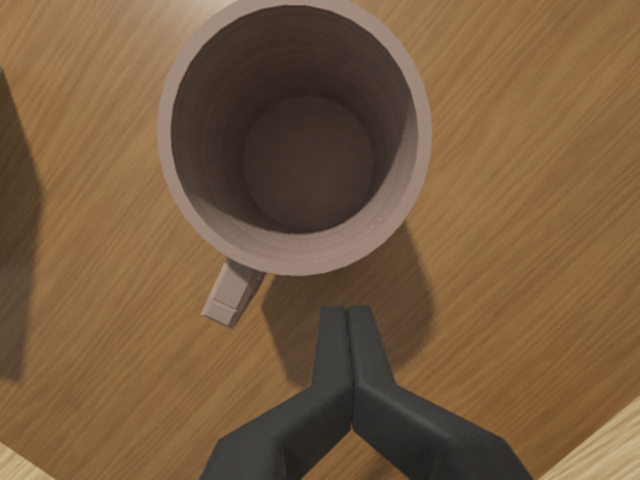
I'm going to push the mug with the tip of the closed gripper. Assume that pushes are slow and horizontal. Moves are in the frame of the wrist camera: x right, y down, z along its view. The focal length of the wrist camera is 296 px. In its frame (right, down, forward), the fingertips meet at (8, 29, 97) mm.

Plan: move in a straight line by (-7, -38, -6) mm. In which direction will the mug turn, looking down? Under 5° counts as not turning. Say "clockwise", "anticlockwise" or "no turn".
anticlockwise

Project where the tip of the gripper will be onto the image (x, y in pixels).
(325, 210)

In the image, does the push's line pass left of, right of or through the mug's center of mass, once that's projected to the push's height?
Right of it
